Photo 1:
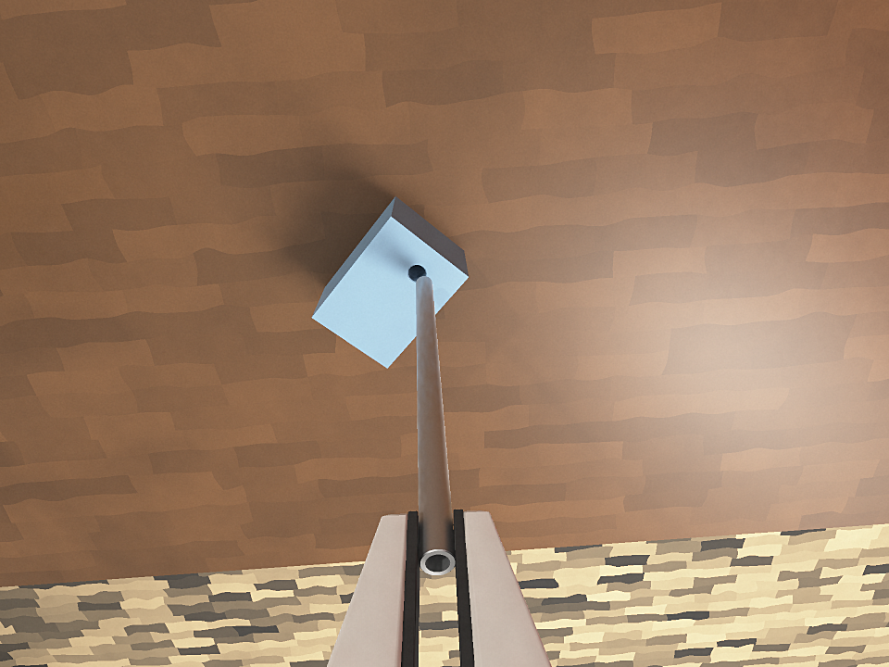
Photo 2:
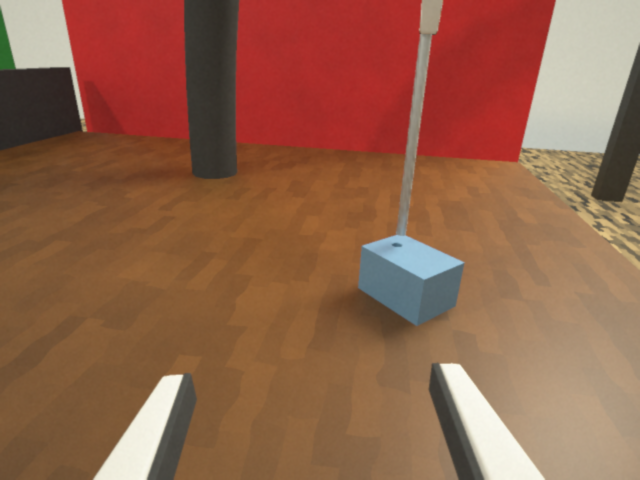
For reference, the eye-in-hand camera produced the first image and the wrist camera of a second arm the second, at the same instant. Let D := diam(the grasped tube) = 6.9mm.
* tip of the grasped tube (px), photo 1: [424, 284]
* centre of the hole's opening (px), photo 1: [417, 273]
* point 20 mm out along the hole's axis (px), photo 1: [416, 291]
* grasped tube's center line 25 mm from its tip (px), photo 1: [425, 309]
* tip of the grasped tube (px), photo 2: [400, 234]
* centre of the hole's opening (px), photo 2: [396, 244]
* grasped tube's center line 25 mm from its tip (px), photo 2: [405, 201]
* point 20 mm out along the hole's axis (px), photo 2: [400, 219]
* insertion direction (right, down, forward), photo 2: [-0.03, 0.91, 0.42]
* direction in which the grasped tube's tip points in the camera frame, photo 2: [-0.04, 0.92, 0.39]
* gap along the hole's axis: 7 mm
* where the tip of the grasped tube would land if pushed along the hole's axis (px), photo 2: [399, 243]
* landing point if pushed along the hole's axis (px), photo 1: [424, 277]
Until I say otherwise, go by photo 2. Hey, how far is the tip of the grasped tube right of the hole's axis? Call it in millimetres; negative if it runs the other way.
2
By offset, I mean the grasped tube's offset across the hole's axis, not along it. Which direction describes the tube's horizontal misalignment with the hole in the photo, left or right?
Right
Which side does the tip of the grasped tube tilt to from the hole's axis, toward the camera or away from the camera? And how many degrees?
1° toward
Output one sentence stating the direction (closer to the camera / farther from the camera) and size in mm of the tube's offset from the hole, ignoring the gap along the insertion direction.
The tube is 3 mm farther from the camera.
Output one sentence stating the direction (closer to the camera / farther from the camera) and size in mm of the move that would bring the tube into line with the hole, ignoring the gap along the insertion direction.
Move it 3 mm closer to the camera.
